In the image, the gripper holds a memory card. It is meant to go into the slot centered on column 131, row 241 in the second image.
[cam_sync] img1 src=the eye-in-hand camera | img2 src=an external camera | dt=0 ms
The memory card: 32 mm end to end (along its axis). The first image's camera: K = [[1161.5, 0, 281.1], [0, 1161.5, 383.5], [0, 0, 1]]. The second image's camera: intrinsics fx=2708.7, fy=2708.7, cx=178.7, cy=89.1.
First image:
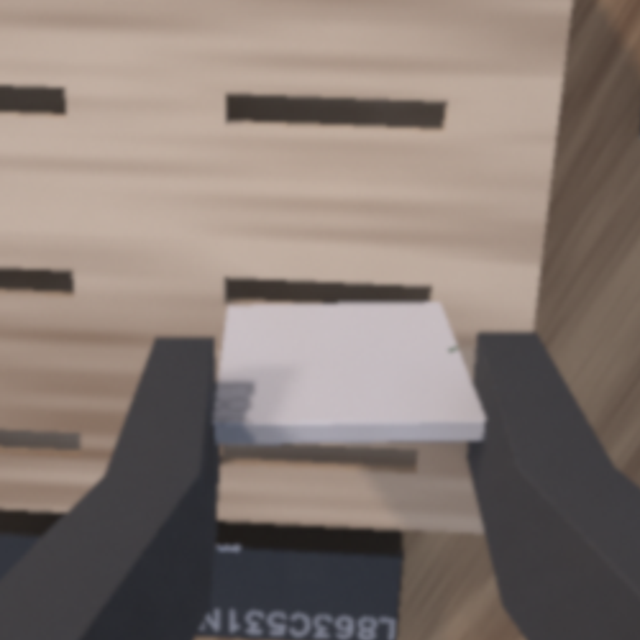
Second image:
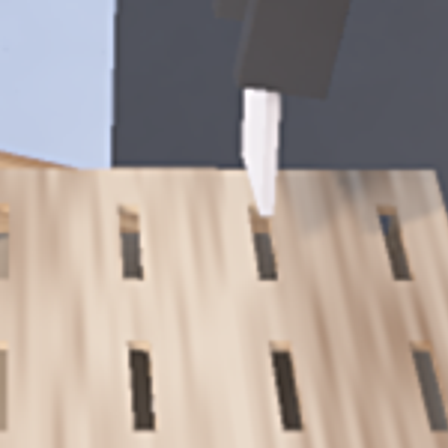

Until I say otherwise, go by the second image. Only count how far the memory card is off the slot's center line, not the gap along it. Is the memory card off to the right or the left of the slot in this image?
The right
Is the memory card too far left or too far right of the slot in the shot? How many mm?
Right, 20.5 mm
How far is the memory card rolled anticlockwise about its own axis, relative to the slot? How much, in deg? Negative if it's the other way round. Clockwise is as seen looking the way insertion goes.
2
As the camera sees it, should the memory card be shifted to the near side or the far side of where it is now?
the near side
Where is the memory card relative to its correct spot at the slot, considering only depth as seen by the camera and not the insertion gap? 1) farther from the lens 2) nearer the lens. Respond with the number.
1
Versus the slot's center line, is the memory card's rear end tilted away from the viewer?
yes
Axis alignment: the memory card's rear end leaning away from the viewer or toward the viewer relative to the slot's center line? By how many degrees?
3 deg away
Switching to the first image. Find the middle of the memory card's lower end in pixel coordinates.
(333, 312)
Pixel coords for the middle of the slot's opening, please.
(335, 112)
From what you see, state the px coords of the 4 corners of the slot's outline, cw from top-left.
(225, 93), (447, 101), (445, 132), (225, 123)
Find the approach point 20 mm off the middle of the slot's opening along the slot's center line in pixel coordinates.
(333, 146)
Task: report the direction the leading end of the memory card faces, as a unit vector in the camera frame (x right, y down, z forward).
[0.00, -0.39, 0.92]
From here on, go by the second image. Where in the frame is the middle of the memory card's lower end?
(257, 184)
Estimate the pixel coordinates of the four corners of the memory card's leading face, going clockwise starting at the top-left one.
(242, 154), (254, 154), (273, 216), (260, 216)
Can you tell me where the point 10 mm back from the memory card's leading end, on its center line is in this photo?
(260, 129)
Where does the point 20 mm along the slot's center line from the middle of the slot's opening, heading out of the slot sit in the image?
(134, 133)
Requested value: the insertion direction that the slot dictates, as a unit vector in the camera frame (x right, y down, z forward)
[-0.03, 0.90, 0.44]
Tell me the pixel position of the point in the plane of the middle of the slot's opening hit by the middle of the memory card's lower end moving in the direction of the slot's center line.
(254, 238)
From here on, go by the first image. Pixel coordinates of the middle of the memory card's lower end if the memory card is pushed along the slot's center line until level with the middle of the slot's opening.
(334, 284)
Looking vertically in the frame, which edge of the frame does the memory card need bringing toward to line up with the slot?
The top edge
